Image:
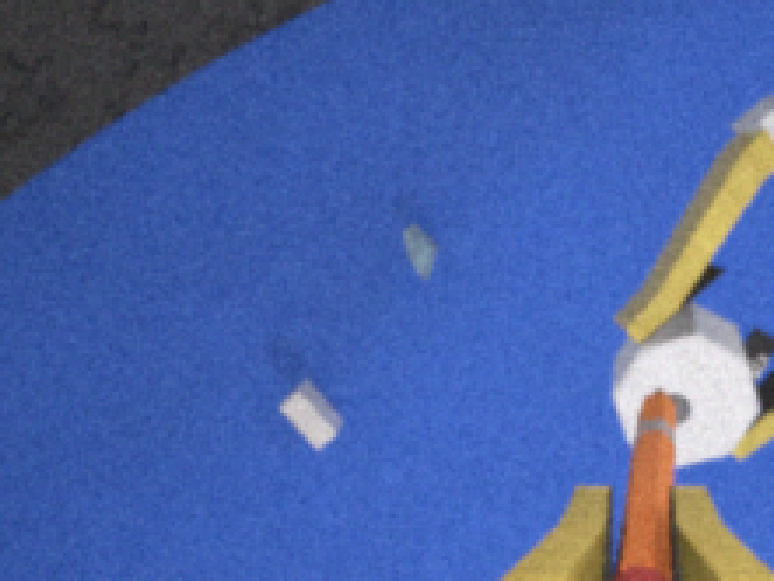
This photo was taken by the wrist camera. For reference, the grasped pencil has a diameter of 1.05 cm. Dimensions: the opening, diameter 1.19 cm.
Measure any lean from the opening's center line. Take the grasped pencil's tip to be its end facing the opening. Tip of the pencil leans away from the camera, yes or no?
Yes

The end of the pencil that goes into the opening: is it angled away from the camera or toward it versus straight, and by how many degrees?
Away from the camera, 7°

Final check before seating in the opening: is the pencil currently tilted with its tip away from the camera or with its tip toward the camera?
It is tilted with its tip 7° away from the camera.

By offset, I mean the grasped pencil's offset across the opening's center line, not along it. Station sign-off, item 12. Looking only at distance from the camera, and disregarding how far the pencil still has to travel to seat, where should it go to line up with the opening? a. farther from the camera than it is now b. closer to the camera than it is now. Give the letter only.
a

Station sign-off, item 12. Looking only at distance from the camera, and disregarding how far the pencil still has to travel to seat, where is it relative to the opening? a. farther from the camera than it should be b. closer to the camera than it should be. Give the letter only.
b

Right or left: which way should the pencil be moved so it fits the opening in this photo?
right

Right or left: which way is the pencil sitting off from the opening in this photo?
left

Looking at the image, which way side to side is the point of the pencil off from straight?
Right

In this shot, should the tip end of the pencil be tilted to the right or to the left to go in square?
It should be tilted to the left.

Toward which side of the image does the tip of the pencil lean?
Right
